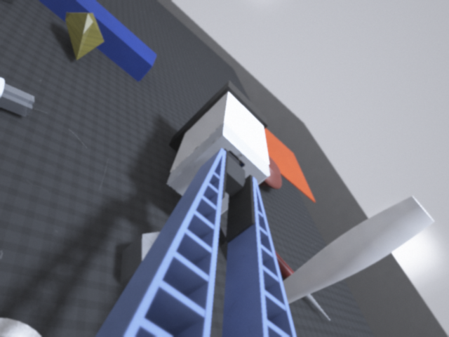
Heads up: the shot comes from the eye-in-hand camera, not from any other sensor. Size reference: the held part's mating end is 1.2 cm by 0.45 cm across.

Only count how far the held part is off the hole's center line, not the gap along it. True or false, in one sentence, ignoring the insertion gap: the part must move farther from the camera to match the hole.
True, it must move farther from the camera.

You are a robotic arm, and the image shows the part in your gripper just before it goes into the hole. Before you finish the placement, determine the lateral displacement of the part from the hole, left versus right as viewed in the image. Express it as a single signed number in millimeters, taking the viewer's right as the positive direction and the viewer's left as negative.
-2.8 mm
